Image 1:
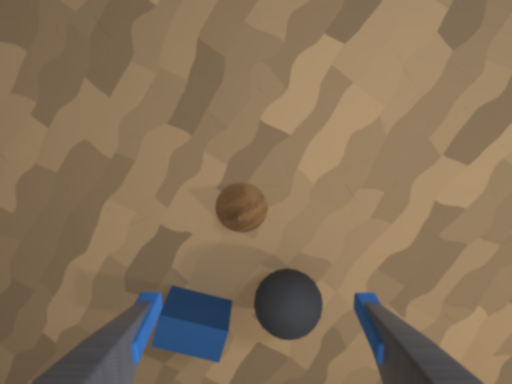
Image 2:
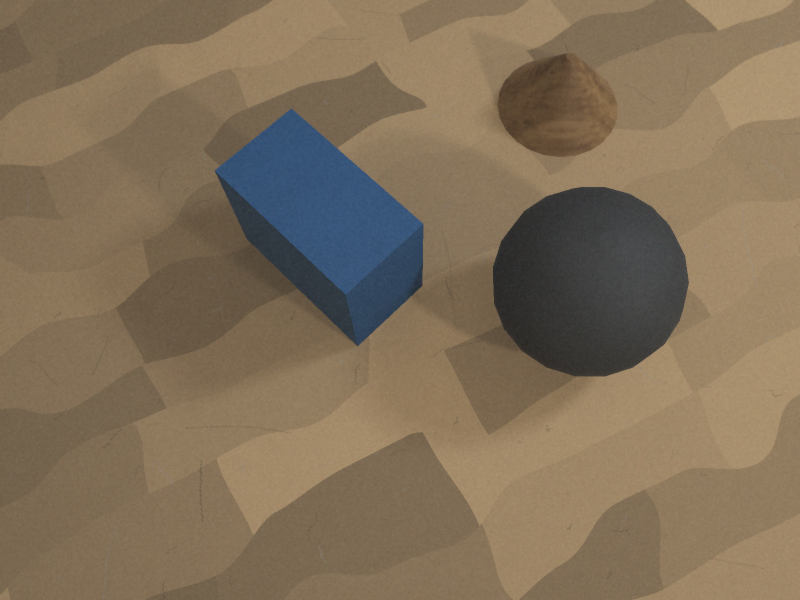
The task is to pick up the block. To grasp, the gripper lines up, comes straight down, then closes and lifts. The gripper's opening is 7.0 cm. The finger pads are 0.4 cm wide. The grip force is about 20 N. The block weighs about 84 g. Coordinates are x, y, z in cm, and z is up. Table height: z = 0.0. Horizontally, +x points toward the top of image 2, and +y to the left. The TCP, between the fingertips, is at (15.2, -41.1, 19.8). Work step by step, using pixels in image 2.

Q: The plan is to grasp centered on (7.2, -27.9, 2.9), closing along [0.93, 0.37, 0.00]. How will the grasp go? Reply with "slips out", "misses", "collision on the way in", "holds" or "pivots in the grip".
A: Open fingertips: (235, 132) and (301, 305)
Their height above the table: 2.9 cm
Way in: clear.
The fingers overlap it by 1.9 cm from their tips.
They meet a corner or a slope.
That's too steep for friction to hold.
Answer: slips out
